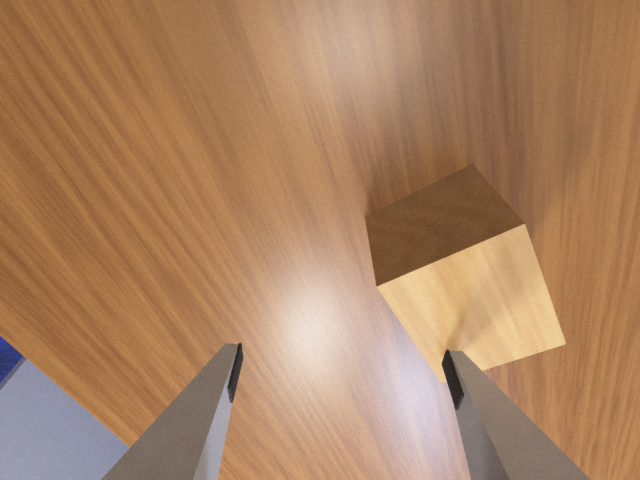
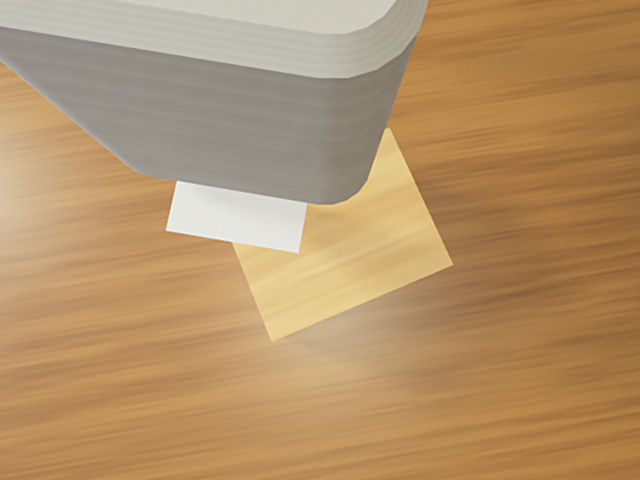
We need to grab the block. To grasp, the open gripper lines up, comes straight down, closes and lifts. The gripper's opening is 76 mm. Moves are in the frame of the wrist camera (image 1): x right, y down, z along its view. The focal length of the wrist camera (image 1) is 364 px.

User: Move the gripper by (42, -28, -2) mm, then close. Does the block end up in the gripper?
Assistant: Yes.

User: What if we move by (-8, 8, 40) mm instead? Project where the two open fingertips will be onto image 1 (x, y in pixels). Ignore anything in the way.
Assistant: (244, 340) and (400, 345)
